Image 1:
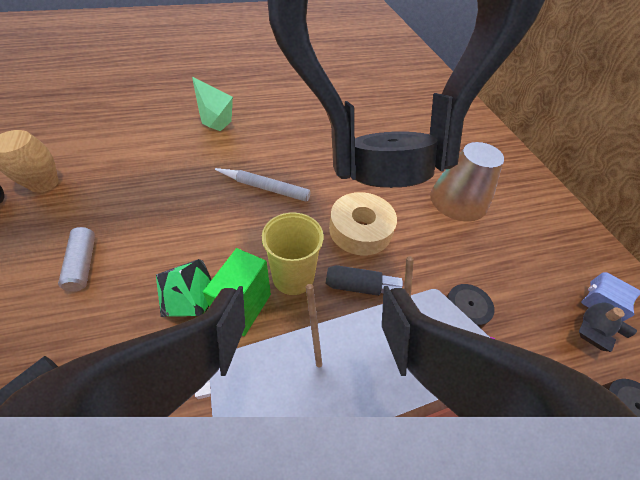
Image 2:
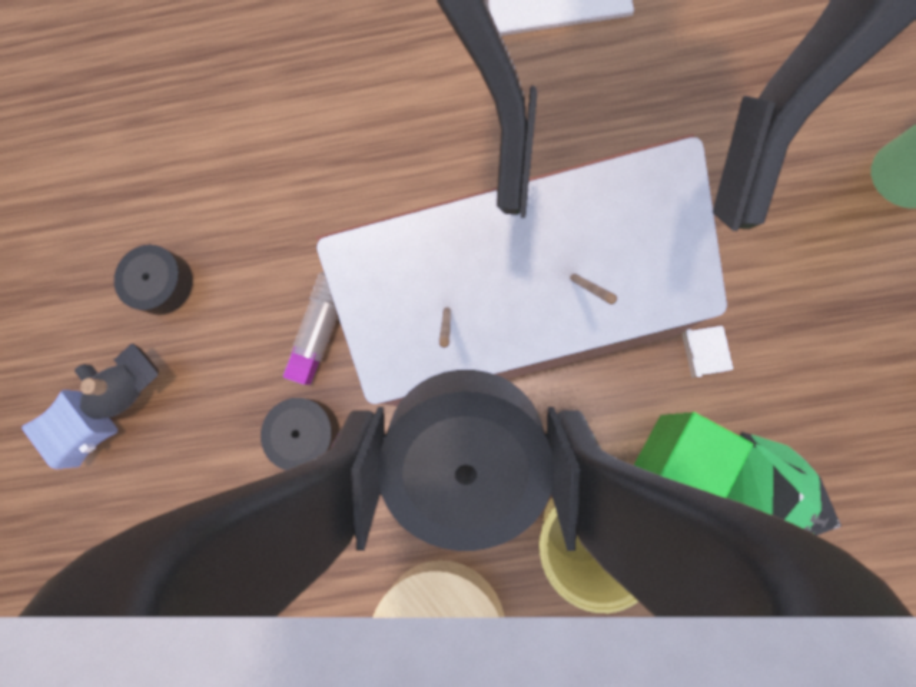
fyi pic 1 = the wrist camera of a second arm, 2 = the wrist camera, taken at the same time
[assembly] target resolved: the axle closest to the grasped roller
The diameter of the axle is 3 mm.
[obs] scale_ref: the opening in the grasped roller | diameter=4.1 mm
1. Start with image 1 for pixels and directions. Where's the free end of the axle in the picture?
x=409, y=257

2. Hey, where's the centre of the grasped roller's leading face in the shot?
x=391, y=174

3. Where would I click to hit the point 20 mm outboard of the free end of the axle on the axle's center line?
x=412, y=213

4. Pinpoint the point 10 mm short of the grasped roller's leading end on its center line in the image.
x=392, y=149

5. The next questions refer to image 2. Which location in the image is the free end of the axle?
x=444, y=343

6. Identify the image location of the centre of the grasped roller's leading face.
x=465, y=442

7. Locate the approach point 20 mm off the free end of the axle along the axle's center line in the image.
x=442, y=364

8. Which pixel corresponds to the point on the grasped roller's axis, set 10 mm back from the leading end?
x=465, y=465

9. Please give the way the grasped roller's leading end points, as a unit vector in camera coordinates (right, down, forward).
[0.00, -0.26, 0.96]

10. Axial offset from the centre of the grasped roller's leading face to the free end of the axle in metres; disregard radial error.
0.0317 m

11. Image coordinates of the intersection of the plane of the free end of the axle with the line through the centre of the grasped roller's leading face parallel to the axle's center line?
x=463, y=391

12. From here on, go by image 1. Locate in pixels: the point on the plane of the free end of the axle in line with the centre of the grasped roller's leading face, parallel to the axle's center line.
x=389, y=242

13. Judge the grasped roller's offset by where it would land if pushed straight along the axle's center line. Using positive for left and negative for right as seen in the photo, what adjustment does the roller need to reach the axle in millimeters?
-8.7 mm

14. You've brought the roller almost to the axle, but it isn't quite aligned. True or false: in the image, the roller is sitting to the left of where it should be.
True

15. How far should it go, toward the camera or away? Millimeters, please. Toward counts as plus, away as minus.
+11.1 mm

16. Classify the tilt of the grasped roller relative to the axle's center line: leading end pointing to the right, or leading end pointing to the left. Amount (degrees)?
0 deg
